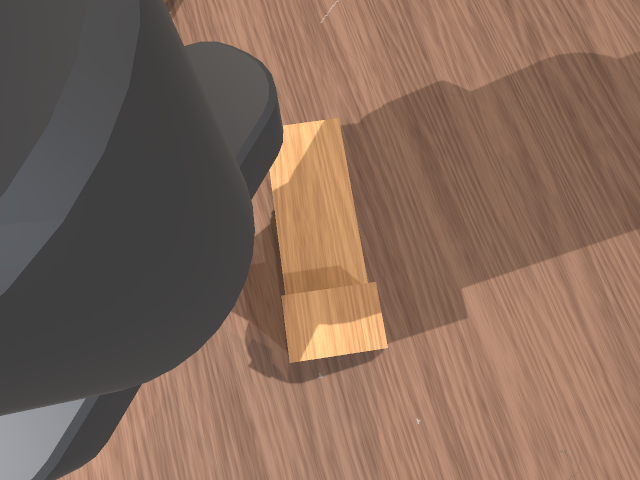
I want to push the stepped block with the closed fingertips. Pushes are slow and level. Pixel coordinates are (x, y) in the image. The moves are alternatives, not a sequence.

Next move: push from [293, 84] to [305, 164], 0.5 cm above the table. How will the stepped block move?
It slides along with almost no turn.

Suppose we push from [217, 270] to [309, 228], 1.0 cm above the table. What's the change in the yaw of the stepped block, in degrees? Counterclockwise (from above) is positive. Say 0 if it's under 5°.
-31

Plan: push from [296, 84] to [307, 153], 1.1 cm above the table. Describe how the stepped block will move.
It slides along with almost no turn.
